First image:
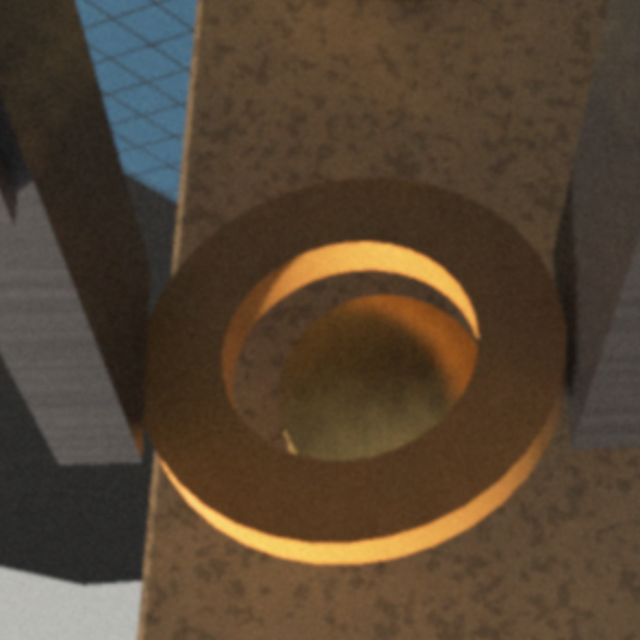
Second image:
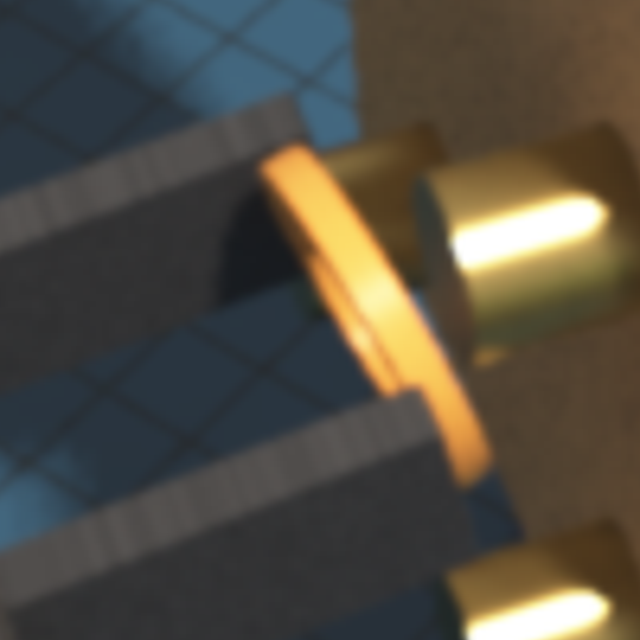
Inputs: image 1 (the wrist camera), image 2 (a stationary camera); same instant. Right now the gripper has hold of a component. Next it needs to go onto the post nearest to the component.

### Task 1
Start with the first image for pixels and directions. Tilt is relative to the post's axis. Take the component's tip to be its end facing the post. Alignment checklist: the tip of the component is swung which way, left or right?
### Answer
right
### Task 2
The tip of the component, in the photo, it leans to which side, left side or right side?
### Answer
right
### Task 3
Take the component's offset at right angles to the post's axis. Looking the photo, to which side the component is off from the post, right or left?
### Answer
Left
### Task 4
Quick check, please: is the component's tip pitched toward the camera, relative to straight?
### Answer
Yes
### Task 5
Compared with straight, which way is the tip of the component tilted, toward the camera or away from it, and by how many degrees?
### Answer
Toward the camera, 14°
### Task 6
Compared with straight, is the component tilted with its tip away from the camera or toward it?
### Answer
It's tilted with its tip toward the camera.
